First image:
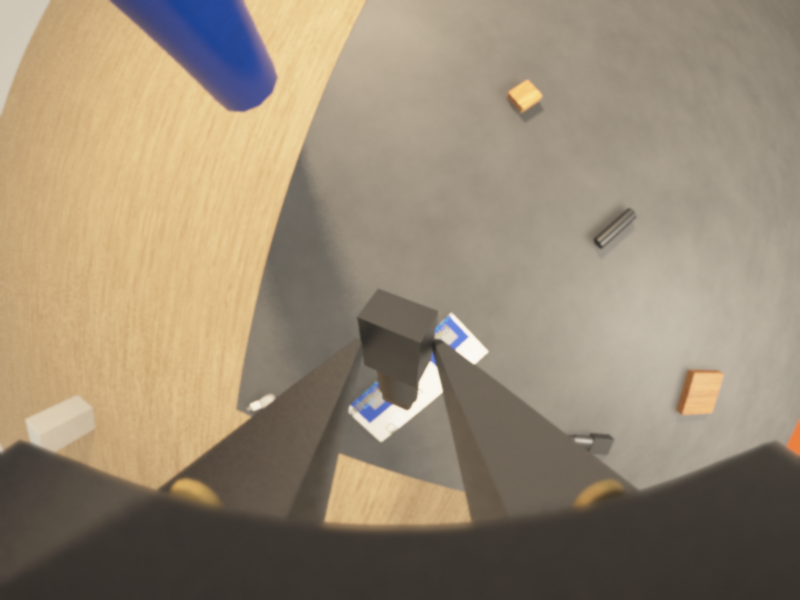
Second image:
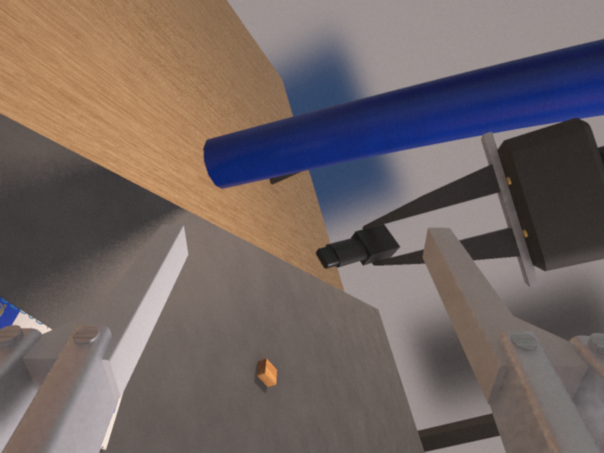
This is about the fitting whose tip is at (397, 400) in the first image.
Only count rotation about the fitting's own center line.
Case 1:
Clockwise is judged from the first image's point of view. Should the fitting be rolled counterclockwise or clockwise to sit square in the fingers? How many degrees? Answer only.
27 degrees counterclockwise

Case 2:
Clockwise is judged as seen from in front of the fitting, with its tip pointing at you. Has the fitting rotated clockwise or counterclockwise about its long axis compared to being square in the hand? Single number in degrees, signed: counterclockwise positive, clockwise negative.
27

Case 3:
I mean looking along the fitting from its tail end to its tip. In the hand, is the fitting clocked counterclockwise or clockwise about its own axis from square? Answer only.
clockwise

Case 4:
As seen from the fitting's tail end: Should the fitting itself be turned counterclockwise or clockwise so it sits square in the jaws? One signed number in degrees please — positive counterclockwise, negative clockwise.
27
